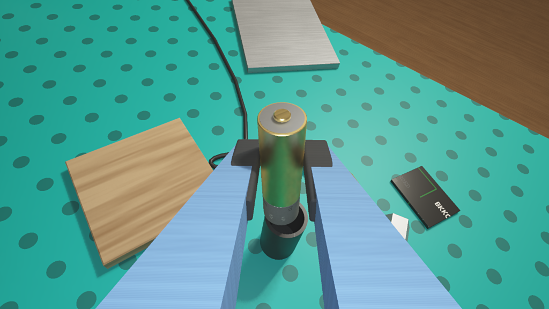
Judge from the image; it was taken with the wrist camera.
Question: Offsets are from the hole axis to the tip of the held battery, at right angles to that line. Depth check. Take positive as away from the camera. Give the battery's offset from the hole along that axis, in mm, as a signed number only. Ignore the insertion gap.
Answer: +1

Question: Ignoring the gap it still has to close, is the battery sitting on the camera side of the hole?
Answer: No

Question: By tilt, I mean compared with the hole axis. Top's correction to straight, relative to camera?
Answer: 5° toward the camera.

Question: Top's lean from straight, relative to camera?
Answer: 5° away from the camera.

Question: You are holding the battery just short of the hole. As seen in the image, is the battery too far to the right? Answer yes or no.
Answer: No

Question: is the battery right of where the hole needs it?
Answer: no

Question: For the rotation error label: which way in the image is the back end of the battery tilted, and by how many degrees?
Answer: Left, 8°

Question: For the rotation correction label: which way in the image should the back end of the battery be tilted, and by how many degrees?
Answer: Right, 8°
